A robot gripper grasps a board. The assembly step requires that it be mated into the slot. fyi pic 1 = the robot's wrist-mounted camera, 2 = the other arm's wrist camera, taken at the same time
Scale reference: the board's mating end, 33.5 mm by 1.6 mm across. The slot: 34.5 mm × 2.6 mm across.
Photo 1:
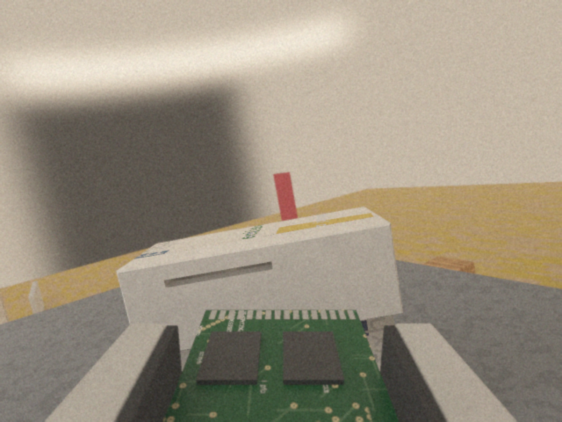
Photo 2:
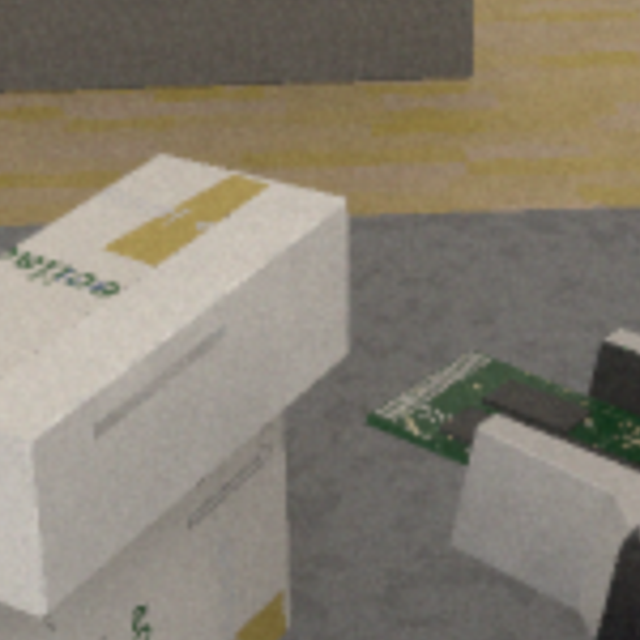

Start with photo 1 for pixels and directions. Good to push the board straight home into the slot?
No. Swing the board's back end 2° left and 6° toward the camera, pivoting on its leading end. Twist it 10° counterclockwise, as seen from its back end. Shift the board 1.85 cm left and 0.75 cm away from the camera. Then guide it straight in.
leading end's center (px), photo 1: [281, 312]
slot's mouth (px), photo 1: [218, 274]
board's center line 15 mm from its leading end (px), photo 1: [281, 355]
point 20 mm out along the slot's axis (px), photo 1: [204, 299]
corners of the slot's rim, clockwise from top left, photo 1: [163, 280], [271, 261], [273, 269], [165, 288]
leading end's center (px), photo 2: [420, 384]
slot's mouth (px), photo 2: [161, 380]
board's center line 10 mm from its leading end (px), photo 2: [479, 409]
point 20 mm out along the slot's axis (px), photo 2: [276, 414]
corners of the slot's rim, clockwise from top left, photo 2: [92, 426], [224, 323], [225, 338], [94, 441]
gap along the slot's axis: 3.28 cm
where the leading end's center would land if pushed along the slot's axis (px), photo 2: [234, 332]
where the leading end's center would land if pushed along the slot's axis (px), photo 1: [281, 268]
